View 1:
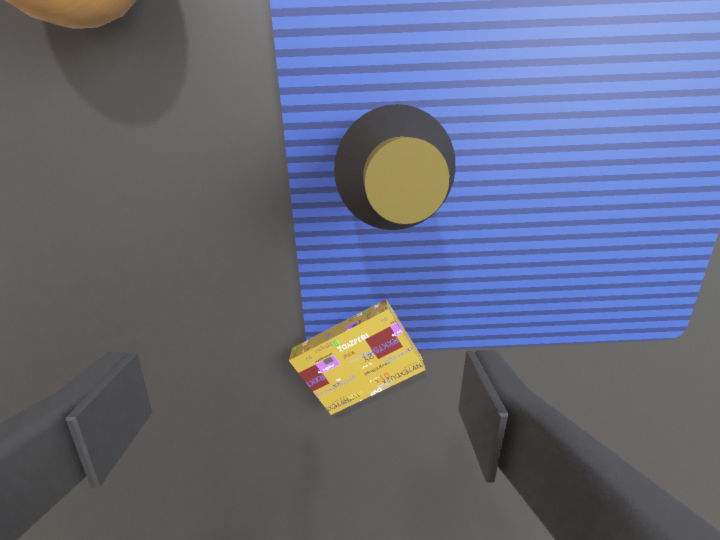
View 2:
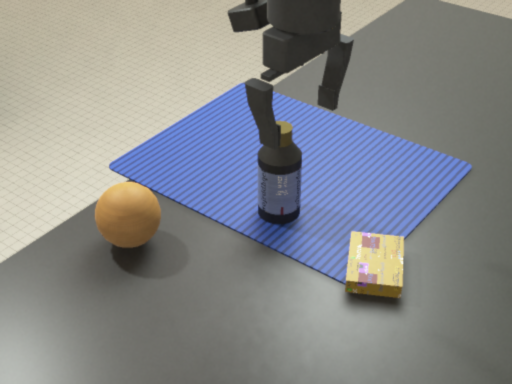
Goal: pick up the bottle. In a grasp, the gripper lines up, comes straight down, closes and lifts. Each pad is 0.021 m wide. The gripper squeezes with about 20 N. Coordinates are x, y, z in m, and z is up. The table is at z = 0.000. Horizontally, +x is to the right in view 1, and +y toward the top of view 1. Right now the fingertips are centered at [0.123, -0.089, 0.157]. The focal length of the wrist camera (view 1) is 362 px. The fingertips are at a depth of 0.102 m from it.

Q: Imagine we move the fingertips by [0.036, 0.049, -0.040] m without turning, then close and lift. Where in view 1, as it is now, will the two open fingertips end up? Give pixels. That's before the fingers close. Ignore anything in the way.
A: [286, 183] and [547, 185]

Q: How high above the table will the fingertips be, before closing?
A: 0.117 m

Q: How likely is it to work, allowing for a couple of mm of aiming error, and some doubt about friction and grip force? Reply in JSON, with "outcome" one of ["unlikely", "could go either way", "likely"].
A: {"outcome": "likely"}

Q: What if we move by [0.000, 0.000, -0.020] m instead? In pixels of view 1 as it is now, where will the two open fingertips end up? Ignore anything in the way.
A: [178, 343] and [444, 342]

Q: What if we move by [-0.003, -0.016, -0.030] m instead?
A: [189, 366] and [426, 364]
